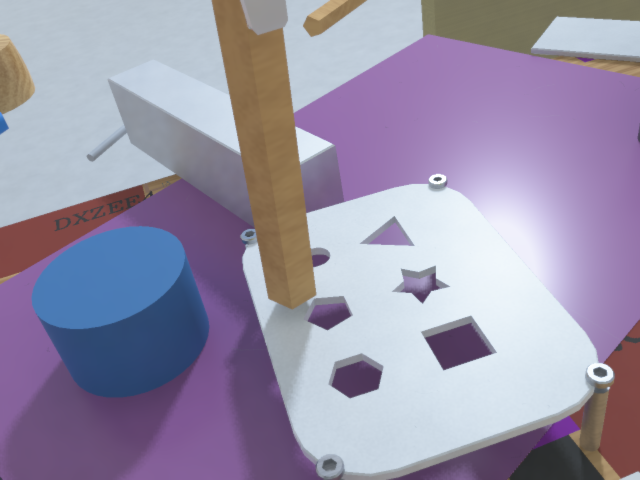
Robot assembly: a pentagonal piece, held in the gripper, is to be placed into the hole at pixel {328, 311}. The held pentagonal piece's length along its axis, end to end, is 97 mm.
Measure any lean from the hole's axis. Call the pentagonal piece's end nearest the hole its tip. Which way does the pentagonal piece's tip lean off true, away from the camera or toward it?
Away
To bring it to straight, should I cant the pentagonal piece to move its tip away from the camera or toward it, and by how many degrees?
Tip toward the camera, 2.2°
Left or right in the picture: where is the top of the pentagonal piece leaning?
Right
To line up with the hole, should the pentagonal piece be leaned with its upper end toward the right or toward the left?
Its upper end should be leaned toward the left.
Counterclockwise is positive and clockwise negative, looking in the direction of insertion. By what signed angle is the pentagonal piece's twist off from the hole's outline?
+3.2°
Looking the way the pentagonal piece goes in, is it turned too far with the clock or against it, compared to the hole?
Against it
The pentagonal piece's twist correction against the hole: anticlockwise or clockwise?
The twist correction is clockwise.
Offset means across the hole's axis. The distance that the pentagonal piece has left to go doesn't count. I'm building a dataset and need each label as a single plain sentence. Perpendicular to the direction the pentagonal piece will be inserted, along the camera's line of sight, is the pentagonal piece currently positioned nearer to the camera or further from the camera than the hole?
It is positioned further from the camera.
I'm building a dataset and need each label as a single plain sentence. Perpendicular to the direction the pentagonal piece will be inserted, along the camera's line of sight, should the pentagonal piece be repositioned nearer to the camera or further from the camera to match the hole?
It should be repositioned nearer to the camera.
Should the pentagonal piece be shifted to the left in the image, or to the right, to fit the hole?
It should be shifted to the right.
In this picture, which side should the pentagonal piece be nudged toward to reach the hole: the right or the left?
It should be nudged toward the right.
